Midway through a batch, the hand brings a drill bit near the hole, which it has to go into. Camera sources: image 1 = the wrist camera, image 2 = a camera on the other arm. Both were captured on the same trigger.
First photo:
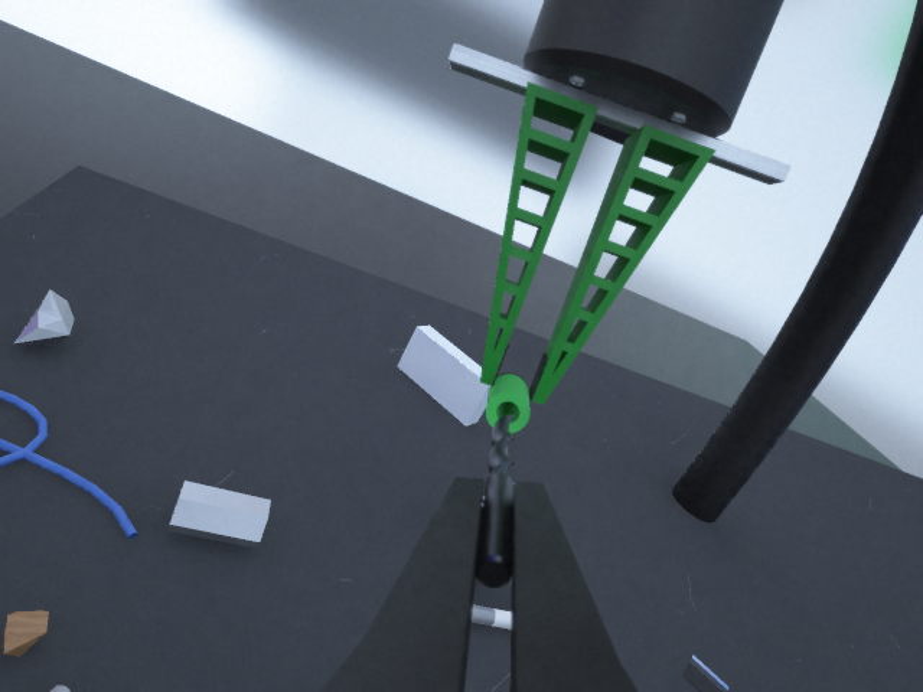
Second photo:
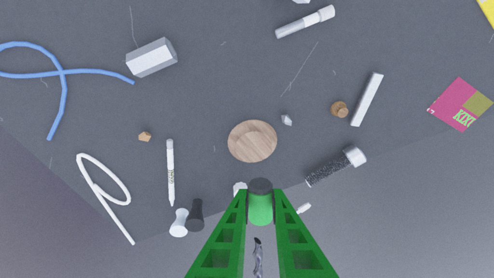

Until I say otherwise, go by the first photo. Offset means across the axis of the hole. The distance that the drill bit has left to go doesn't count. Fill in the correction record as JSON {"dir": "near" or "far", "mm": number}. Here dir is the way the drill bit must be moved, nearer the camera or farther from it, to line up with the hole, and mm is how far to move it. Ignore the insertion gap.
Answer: {"dir": "far", "mm": 3.4}

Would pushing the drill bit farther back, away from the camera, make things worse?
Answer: No

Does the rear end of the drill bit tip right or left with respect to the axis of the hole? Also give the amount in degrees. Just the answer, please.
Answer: 0°

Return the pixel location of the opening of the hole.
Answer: [507, 412]

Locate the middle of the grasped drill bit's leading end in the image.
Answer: [504, 421]

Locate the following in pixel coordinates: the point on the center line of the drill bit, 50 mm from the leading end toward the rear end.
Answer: [499, 493]

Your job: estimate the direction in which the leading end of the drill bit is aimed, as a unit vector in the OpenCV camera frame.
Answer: [0.09, -0.23, 0.97]

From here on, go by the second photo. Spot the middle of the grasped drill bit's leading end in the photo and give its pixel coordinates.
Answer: [257, 240]

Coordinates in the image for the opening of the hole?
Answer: [260, 216]

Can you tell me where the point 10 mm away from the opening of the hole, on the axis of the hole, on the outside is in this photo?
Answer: [260, 228]

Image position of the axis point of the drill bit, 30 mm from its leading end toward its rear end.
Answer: [257, 272]

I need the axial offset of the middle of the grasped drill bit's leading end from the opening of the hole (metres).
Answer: 0.0173 m

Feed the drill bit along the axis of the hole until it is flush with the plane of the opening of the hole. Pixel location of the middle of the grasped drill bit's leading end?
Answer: [257, 220]

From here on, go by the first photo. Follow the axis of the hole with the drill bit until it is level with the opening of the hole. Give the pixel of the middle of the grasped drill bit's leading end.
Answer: [505, 403]

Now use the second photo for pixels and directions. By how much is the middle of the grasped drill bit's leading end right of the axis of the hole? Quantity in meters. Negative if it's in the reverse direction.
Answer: -0.0021

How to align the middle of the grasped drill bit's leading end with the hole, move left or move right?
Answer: right

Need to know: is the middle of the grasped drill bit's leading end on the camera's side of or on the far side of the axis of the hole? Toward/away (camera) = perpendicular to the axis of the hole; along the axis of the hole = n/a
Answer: camera's side

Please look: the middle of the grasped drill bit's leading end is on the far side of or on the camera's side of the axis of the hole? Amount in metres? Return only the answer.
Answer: camera's side, 0.0029 m
